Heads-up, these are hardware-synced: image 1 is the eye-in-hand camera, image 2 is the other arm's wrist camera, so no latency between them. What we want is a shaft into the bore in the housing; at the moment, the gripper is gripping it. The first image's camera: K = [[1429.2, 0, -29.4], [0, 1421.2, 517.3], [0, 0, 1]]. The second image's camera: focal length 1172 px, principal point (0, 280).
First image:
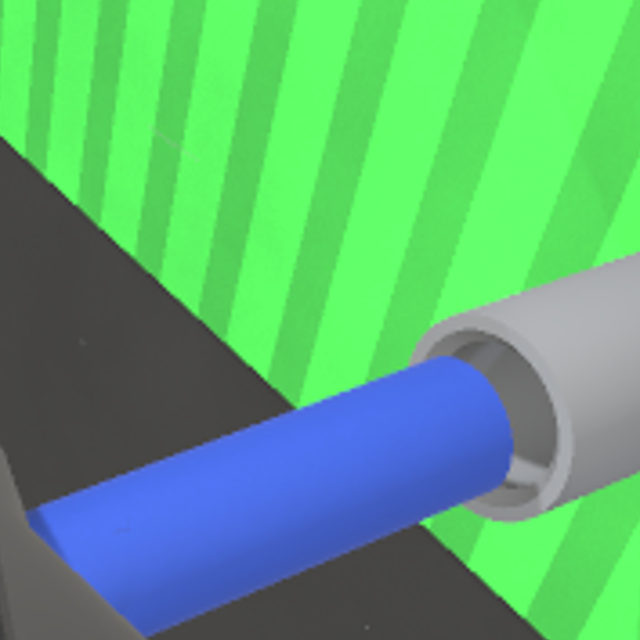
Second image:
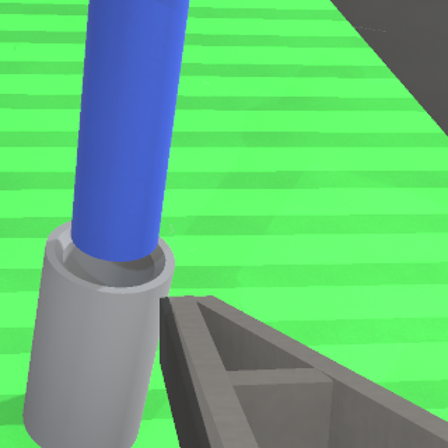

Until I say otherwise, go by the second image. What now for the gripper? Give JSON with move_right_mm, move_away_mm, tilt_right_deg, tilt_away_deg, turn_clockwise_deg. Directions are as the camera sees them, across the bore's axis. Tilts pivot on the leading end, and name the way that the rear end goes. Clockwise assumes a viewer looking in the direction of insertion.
{"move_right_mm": -0.2, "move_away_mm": -0.3, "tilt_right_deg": 3, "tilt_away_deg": 0, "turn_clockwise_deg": 0}
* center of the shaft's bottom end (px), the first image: (458, 425)
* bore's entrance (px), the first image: (483, 419)
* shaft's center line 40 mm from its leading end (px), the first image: (168, 541)
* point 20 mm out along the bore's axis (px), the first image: (351, 470)
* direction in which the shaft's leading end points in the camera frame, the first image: [0.89, -0.33, 0.32]
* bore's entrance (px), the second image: (110, 253)
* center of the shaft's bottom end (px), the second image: (114, 236)
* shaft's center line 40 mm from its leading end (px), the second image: (134, 44)
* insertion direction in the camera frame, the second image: [-0.09, 0.80, 0.60]
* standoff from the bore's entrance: 3.9 mm
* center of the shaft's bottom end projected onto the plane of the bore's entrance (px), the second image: (111, 252)
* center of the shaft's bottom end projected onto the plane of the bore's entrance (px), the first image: (483, 416)
